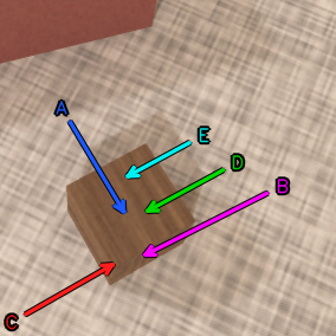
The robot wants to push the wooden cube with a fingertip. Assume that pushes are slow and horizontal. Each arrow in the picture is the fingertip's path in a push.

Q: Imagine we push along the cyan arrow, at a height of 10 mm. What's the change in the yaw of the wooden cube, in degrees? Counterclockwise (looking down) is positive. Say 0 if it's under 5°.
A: 18
